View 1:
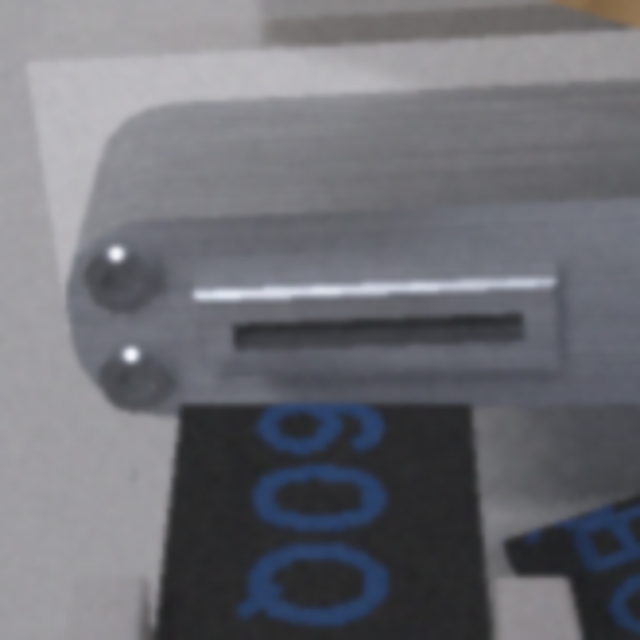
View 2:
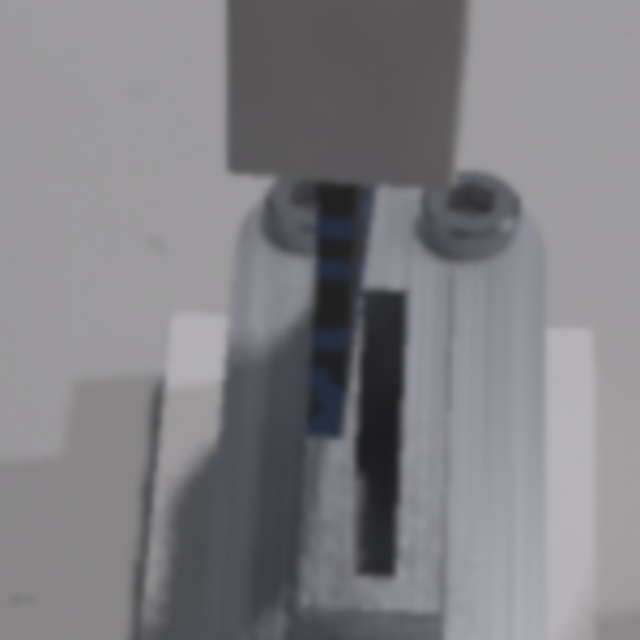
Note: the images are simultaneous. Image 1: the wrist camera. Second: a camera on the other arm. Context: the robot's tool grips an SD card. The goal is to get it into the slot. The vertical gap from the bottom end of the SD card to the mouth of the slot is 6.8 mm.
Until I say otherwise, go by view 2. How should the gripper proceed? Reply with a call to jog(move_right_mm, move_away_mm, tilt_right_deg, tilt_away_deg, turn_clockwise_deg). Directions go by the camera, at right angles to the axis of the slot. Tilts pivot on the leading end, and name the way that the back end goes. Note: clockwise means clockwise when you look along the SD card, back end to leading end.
jog(2.6, -4.4, 0, 2, -3)
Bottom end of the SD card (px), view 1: [325, 412]
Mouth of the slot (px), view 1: [377, 332]
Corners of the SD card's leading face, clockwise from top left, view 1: [180, 401], [471, 401], [471, 422], [181, 422]
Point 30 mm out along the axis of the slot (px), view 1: [372, 595]
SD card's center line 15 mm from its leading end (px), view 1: [323, 543]
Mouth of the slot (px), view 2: [379, 427]
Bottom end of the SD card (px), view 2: [345, 296]
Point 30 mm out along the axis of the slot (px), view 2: [406, 43]
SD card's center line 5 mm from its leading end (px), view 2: [348, 236]
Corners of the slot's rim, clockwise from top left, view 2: [362, 288], [408, 289], [397, 578], [347, 576]
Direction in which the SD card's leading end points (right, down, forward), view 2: [0.05, 0.57, 0.82]
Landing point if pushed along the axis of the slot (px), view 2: [340, 375]
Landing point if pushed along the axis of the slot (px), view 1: [328, 359]
